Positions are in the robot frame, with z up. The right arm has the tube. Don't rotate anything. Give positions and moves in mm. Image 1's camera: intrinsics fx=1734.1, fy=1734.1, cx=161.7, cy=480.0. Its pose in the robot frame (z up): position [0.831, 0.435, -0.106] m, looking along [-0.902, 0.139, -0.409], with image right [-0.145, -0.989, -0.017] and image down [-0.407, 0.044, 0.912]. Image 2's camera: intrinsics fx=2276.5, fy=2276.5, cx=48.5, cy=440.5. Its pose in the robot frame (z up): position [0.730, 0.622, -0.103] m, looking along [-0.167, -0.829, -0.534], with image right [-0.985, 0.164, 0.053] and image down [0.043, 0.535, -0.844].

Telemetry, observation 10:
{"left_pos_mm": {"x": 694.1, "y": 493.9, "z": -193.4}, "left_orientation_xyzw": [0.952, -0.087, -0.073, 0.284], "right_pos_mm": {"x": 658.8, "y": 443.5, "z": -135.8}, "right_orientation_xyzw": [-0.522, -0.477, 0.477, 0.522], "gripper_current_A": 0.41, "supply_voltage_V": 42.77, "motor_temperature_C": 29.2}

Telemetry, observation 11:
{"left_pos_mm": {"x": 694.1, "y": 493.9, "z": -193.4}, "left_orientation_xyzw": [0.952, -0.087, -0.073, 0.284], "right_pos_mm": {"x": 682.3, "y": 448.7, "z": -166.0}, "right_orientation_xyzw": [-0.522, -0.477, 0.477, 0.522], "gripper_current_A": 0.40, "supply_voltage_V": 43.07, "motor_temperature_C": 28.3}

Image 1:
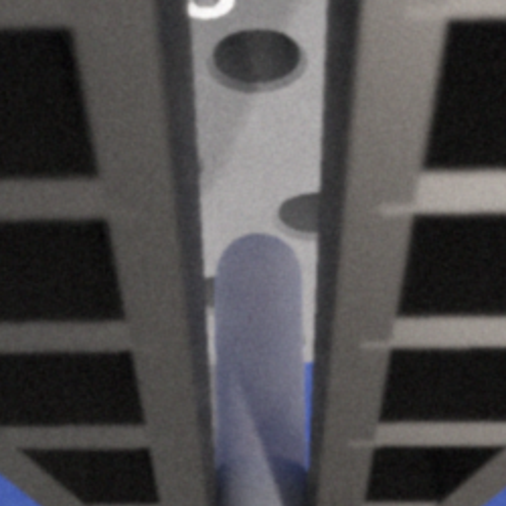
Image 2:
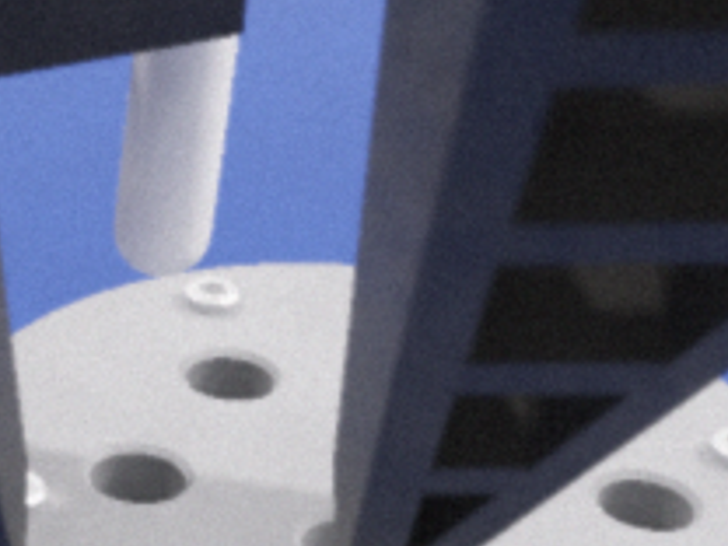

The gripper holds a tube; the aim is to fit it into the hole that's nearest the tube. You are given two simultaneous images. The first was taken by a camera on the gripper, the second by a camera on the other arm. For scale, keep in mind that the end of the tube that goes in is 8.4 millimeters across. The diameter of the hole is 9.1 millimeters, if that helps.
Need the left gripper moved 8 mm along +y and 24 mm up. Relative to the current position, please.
{"x": 0.0, "y": 8.0, "z": 24.0}
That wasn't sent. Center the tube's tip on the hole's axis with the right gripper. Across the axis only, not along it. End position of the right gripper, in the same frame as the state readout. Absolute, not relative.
{"x": 682.3, "y": 448.7, "z": -166.0}
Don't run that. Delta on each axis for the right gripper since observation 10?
{"x": 23.5, "y": 5.2, "z": -30.2}
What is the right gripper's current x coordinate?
682.3
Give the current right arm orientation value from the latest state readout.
[-0.522, -0.477, 0.477, 0.522]
